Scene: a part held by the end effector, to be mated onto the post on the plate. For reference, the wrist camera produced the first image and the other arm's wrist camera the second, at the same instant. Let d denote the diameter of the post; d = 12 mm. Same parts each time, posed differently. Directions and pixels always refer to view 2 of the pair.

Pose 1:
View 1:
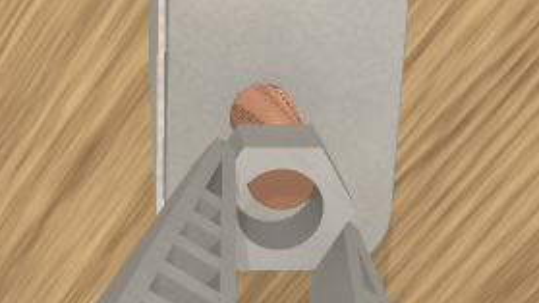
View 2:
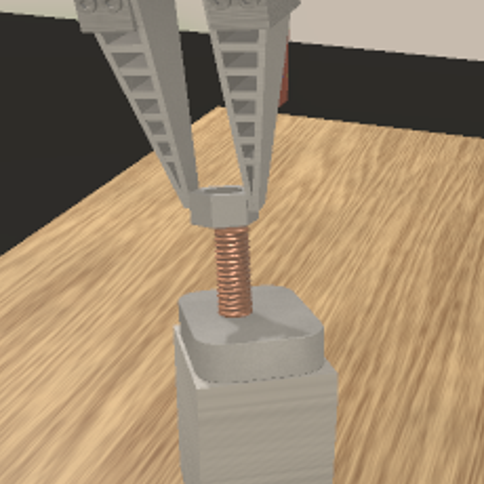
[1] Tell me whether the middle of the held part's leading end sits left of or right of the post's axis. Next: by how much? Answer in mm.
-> 1.8 mm left
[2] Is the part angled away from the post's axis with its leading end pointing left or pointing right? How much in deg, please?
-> 1 degree right
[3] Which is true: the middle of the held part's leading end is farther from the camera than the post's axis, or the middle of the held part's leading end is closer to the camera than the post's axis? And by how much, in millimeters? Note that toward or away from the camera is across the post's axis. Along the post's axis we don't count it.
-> 0.6 mm closer
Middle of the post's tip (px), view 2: (231, 227)
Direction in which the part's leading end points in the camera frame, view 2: [0.02, 0.95, 0.31]

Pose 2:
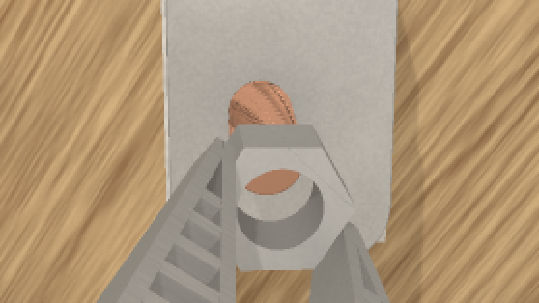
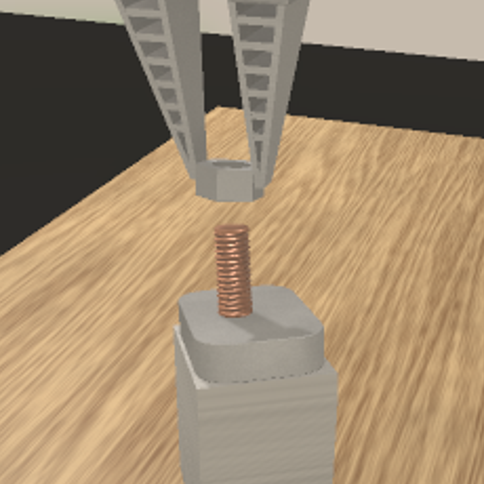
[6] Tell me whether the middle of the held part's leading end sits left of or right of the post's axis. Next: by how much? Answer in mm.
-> 0.2 mm right
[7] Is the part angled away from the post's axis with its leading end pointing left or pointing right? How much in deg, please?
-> 4 degrees left
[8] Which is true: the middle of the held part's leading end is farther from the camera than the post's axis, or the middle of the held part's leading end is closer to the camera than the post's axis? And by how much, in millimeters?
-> 0.2 mm farther
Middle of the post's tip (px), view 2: (231, 227)
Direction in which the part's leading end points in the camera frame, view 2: [-0.06, 0.94, 0.33]

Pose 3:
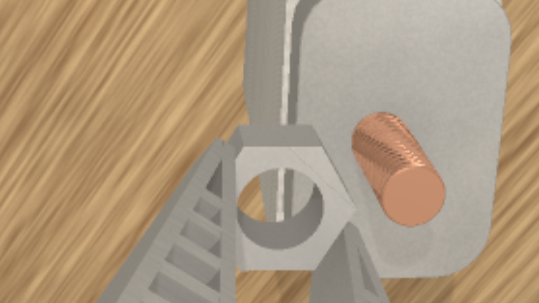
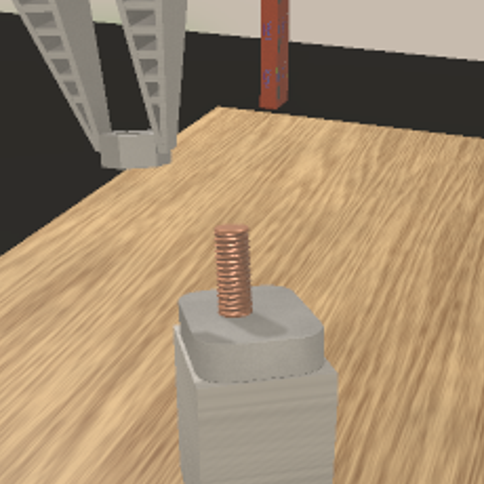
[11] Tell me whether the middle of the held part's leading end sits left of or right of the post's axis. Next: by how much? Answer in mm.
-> 28.8 mm left
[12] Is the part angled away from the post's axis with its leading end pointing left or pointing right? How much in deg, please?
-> 1 degree right
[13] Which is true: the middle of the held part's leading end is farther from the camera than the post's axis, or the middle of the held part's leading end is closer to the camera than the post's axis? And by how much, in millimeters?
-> 8.0 mm farther
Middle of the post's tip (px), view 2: (231, 227)
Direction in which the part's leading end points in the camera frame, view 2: [0.03, 0.96, 0.29]

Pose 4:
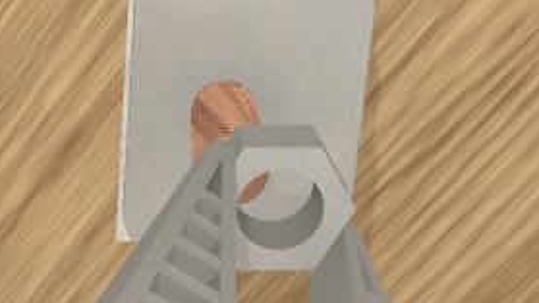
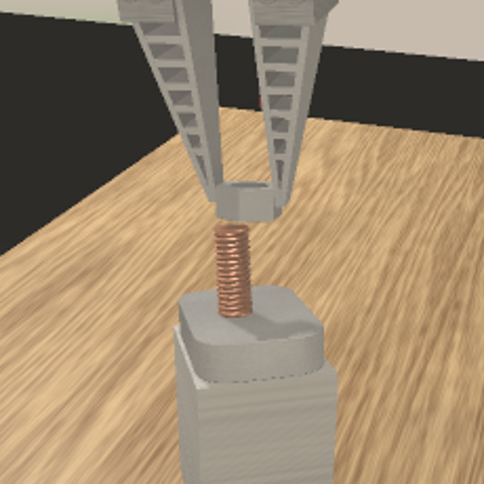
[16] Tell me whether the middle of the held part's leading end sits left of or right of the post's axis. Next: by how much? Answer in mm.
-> 6.0 mm right
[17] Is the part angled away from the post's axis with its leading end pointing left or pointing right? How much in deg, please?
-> 2 degrees left
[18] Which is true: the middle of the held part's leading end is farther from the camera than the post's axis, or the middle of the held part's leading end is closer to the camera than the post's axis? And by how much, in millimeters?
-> 0.9 mm farther
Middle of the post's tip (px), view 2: (231, 227)
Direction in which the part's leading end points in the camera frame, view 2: [-0.03, 0.95, 0.30]
